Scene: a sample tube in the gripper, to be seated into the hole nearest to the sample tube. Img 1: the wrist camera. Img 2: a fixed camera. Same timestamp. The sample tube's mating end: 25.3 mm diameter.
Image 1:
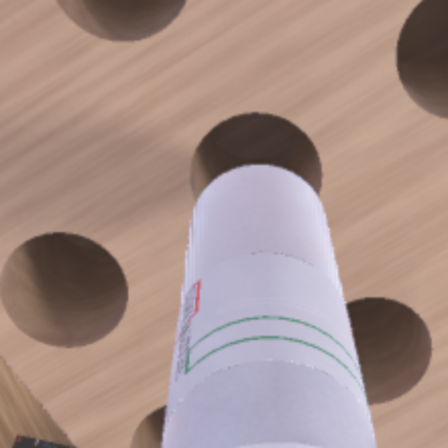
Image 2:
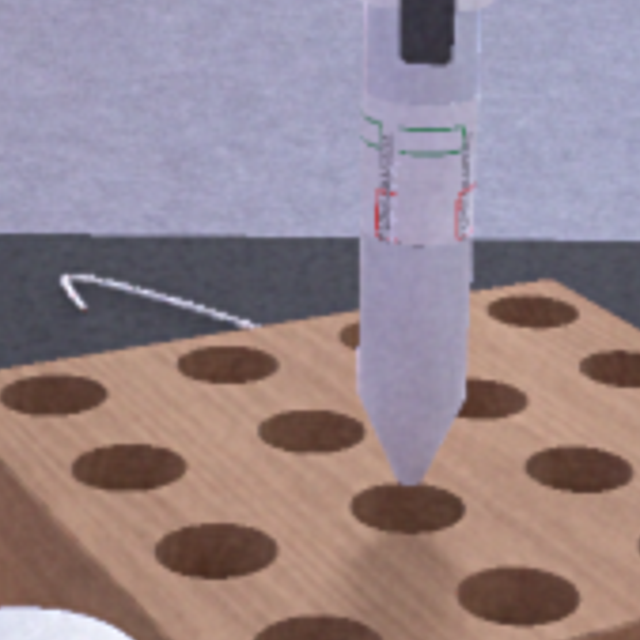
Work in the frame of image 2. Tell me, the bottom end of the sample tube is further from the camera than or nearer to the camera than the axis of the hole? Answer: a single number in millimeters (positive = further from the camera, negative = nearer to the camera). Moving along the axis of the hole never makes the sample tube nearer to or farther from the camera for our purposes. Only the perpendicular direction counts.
0.0

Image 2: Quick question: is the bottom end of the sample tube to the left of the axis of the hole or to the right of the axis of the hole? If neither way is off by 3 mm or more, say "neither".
neither

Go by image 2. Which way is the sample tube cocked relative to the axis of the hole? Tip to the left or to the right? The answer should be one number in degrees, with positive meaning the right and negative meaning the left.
0

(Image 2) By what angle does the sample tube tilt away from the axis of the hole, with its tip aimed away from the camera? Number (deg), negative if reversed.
0
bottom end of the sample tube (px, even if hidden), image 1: [256, 189]
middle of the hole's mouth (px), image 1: [256, 177]
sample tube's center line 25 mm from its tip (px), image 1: [259, 234]
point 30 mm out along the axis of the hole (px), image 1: [258, 228]
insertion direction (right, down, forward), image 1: [-0.05, -0.40, 0.92]
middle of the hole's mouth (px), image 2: [407, 507]
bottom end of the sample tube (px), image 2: [409, 479]
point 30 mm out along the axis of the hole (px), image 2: [411, 394]
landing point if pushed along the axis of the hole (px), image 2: [408, 507]
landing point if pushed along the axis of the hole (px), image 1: [256, 178]
